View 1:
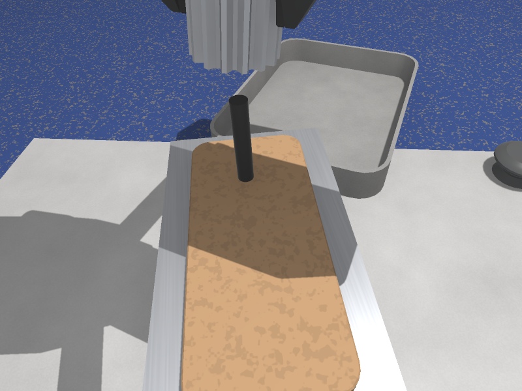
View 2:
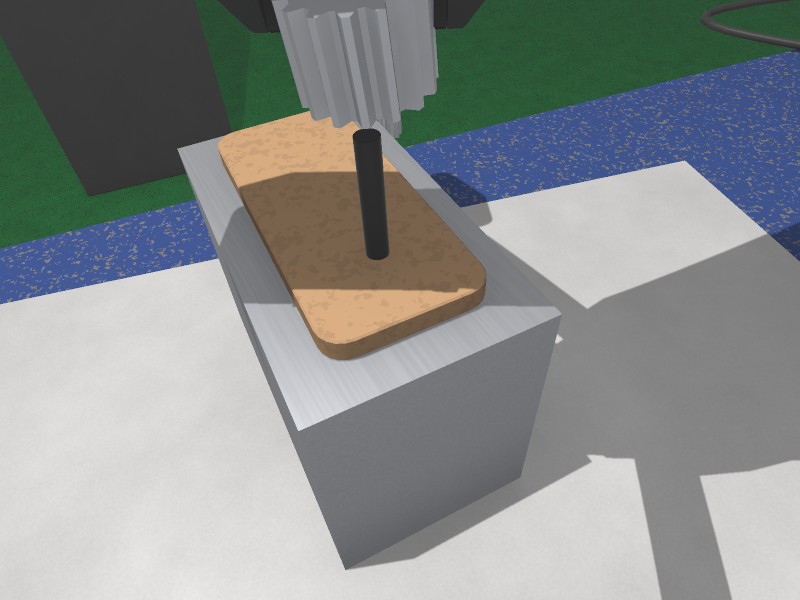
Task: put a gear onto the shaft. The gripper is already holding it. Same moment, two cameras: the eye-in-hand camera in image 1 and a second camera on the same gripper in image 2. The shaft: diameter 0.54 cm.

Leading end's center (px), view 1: (234, 53)
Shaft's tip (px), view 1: (238, 99)
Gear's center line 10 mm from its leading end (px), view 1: (235, 13)
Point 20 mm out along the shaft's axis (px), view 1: (230, 26)
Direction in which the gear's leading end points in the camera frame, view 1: [-0.06, 0.72, 0.69]
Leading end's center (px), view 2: (369, 86)
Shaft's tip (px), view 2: (366, 135)
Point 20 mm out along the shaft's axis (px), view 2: (356, 24)
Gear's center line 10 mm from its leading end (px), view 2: (358, 27)
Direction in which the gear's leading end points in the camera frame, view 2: [0.12, 0.61, 0.79]
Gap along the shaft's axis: 11 mm
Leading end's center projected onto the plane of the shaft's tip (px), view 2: (374, 145)
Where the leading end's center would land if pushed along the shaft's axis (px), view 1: (238, 92)

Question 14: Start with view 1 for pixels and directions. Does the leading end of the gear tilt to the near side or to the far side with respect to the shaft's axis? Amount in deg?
3° to the near side

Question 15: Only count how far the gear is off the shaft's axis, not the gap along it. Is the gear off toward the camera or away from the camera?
away from the camera

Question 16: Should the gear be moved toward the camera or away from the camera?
toward the camera

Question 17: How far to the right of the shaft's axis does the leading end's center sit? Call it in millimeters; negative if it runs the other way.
0

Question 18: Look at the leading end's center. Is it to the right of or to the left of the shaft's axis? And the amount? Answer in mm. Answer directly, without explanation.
0 mm

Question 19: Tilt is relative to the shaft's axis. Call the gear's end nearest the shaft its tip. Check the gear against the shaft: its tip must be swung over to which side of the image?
Right

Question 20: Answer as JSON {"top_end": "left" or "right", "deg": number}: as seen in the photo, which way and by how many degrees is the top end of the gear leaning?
{"top_end": "right", "deg": 6}
